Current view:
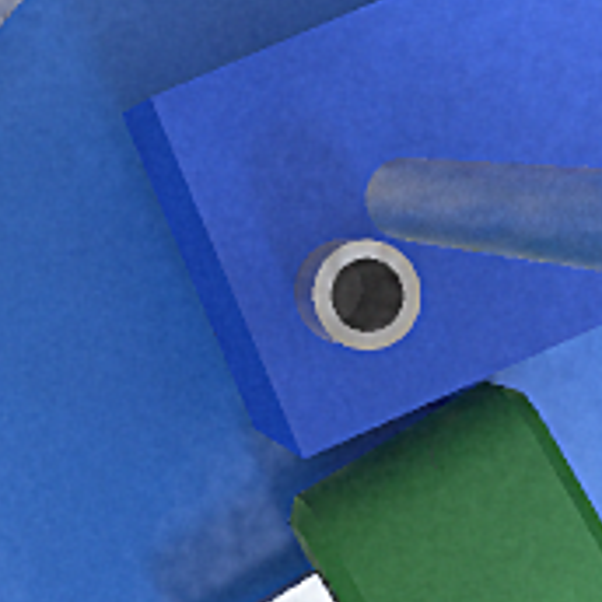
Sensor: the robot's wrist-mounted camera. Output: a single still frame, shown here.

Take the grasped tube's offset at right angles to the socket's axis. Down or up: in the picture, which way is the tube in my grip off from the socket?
up
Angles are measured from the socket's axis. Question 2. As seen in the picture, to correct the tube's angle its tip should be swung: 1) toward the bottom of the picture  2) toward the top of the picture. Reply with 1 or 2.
1
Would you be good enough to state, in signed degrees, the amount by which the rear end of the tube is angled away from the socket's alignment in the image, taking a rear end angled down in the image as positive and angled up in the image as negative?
+2°
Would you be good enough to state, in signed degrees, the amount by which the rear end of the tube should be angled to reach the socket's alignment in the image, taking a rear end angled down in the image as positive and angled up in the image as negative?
-2°
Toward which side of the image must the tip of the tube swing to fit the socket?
Right
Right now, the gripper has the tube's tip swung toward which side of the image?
Left
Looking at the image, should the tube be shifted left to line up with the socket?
No
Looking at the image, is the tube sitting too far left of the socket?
Yes
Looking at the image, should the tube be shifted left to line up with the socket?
No
